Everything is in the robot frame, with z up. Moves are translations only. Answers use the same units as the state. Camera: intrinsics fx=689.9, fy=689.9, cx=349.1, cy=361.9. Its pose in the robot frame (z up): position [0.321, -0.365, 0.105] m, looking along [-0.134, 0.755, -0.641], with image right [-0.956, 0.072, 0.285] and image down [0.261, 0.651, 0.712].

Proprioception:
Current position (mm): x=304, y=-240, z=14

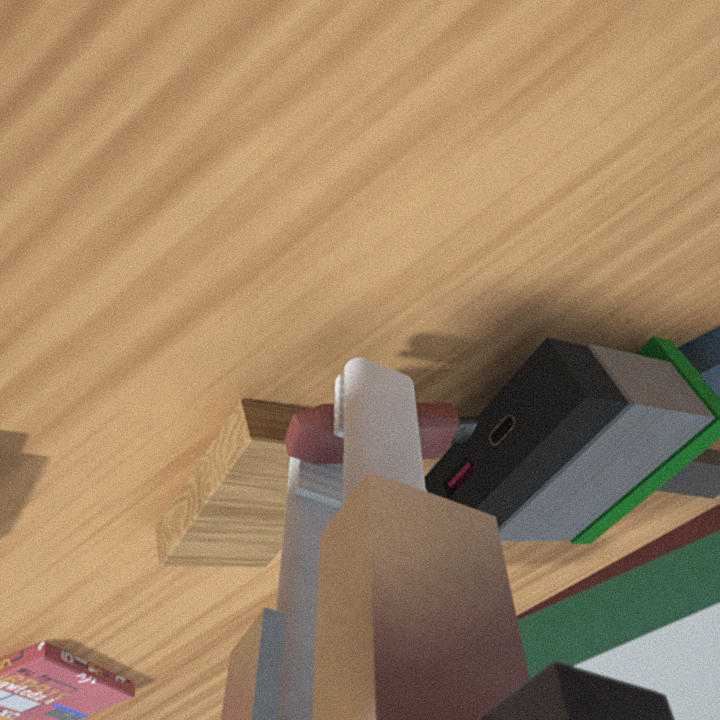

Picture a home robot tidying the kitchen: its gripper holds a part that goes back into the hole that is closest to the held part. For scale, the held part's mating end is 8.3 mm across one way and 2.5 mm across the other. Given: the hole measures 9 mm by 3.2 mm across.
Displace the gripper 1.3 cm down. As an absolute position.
x=304, y=-240, z=1

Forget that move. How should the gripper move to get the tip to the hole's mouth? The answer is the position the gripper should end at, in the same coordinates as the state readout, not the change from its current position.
x=295, y=-235, z=14
